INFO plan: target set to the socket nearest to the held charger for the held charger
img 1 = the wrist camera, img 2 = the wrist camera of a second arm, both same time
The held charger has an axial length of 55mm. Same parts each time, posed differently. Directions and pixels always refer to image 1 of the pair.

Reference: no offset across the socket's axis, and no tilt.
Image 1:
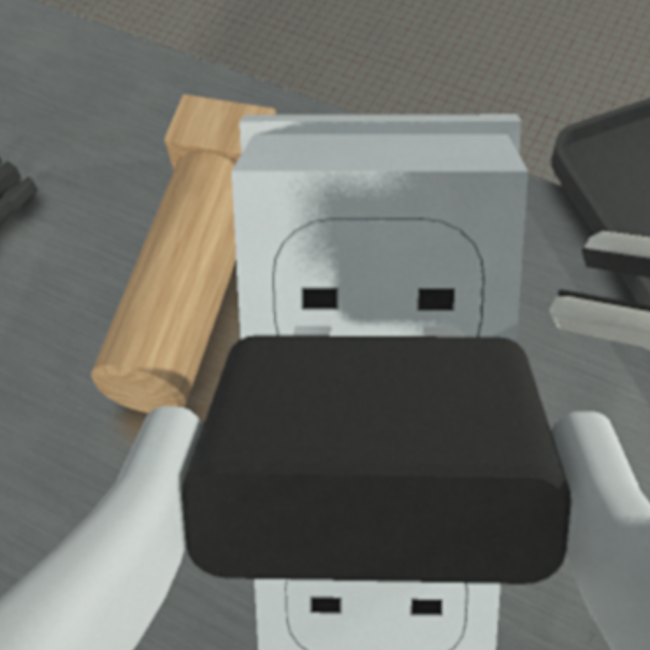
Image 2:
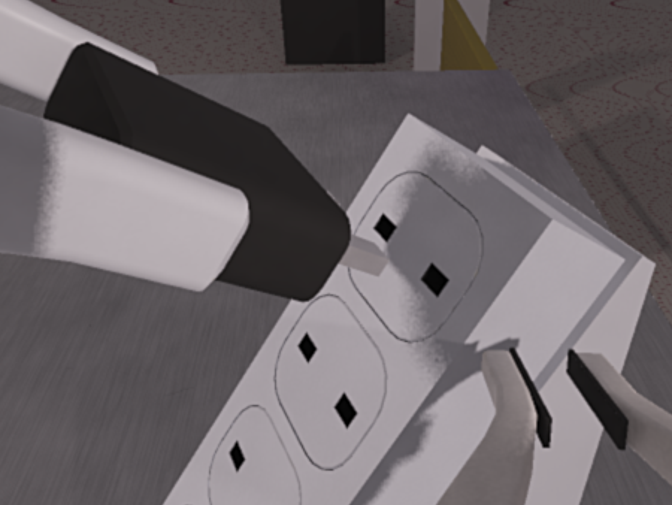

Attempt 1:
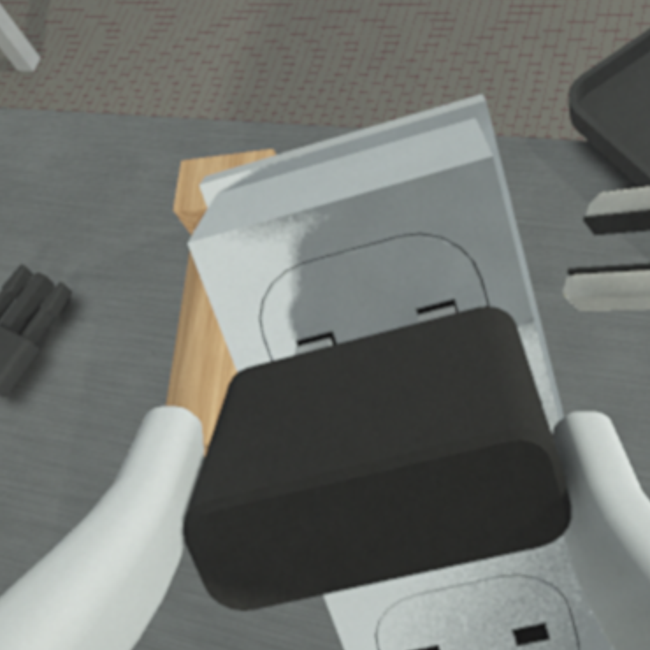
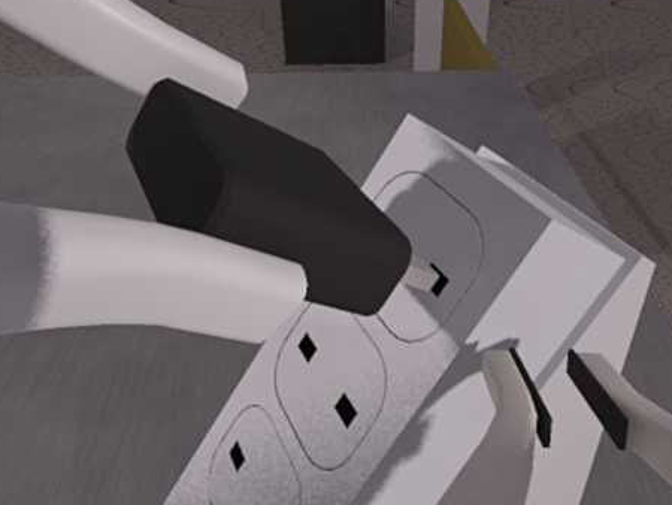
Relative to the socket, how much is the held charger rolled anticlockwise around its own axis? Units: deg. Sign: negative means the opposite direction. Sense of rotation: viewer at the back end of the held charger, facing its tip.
0
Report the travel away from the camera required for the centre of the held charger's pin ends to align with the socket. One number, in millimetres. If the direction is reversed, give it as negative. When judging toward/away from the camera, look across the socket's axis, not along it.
0.3
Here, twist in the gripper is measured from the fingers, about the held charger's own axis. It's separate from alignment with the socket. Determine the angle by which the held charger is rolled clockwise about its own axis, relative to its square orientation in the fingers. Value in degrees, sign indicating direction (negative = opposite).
-16
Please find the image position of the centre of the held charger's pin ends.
(377, 335)
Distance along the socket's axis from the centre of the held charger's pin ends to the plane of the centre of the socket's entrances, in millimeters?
2.5 mm

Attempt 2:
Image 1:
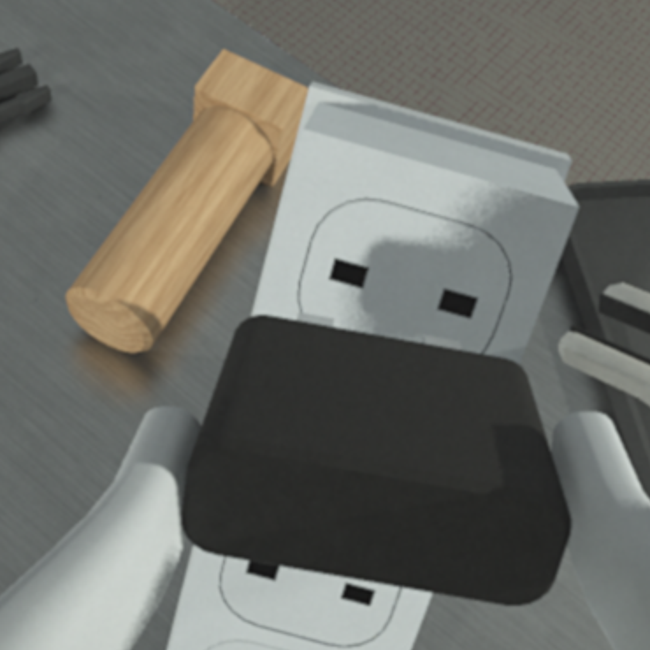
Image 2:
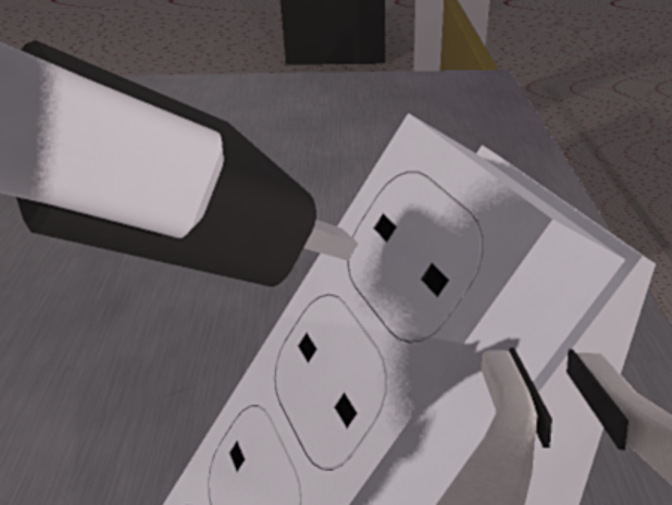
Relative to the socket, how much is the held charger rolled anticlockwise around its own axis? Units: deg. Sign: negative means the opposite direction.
5
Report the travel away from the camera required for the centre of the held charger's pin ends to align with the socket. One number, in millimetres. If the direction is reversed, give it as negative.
-0.7
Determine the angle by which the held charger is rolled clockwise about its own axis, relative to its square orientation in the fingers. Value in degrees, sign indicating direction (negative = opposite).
11
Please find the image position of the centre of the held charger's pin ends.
(377, 335)
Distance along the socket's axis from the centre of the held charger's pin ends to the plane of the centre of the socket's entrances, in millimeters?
22.4 mm

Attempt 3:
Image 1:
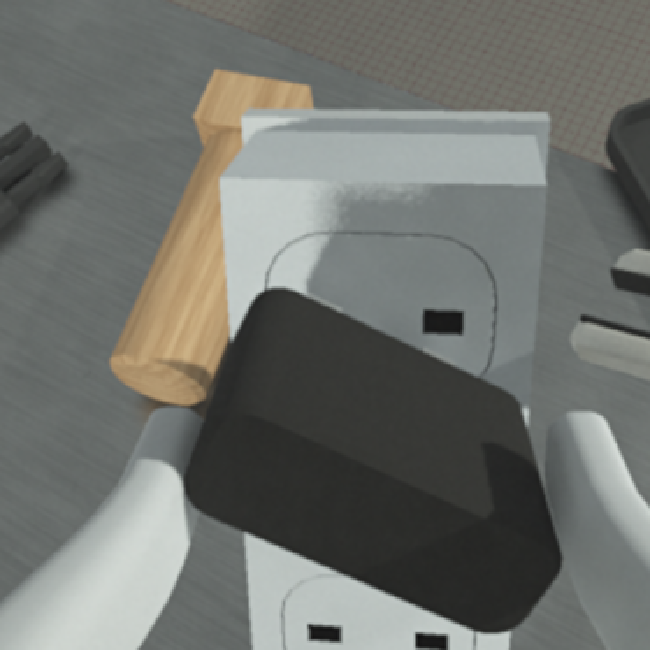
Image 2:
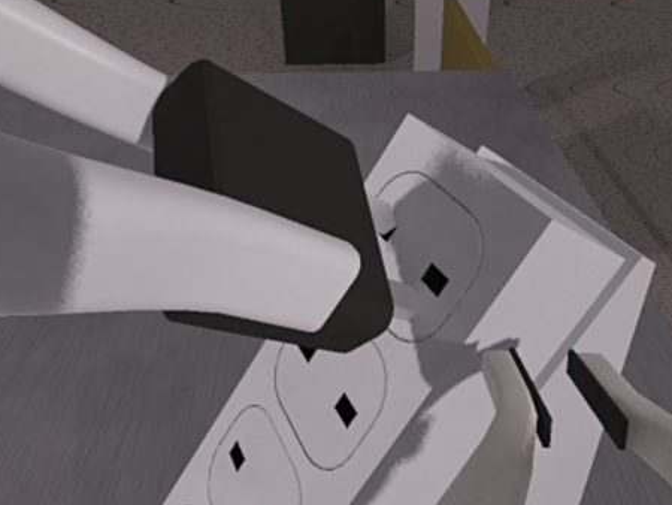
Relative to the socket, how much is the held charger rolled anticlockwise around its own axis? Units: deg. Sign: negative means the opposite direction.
-27
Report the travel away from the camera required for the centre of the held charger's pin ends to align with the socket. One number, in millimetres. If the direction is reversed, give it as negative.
-2.7
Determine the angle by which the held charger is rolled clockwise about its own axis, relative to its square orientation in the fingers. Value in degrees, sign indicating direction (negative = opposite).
27
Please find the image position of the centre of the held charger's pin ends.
(377, 335)
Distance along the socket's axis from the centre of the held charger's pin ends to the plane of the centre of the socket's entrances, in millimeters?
0.9 mm

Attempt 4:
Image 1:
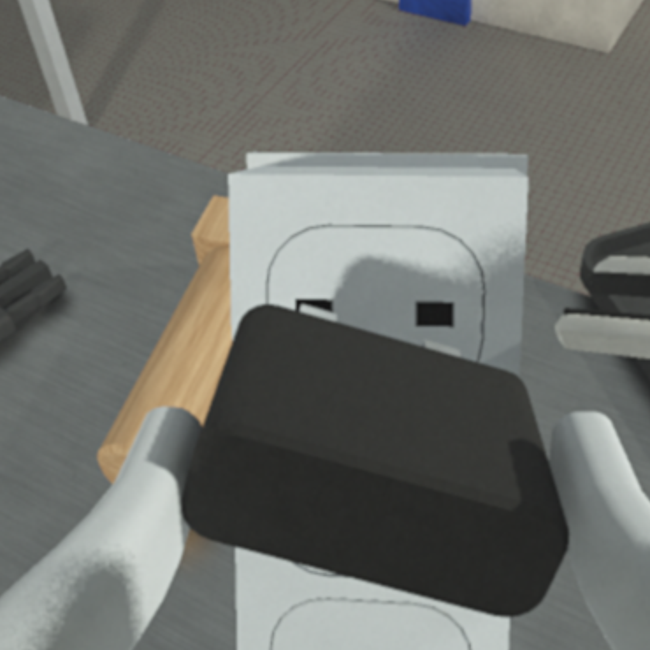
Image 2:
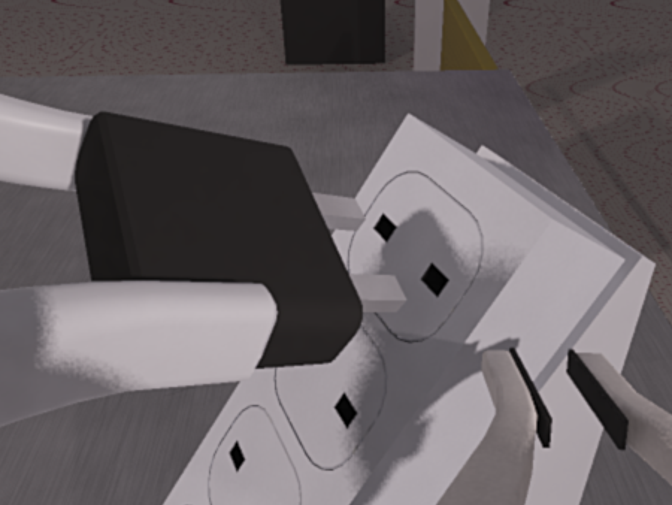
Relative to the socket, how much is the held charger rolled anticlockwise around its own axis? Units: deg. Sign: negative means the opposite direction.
-17
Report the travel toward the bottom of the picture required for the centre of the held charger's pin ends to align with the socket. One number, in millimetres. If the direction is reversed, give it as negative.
-2.2
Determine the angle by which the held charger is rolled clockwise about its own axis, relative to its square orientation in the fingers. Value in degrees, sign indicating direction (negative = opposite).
17
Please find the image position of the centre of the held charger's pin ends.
(377, 335)
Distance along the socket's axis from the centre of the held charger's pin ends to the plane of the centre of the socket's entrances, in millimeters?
9.1 mm
